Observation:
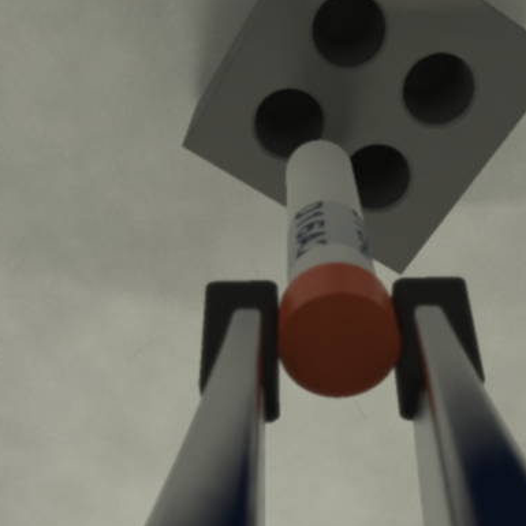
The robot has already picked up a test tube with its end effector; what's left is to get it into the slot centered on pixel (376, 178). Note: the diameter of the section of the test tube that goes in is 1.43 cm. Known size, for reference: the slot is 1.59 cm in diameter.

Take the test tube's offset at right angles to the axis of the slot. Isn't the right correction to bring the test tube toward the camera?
No
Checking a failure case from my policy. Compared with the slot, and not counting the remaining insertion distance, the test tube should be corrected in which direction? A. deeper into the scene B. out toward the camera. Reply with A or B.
A
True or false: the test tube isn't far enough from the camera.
True
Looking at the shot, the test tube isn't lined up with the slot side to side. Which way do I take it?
Right
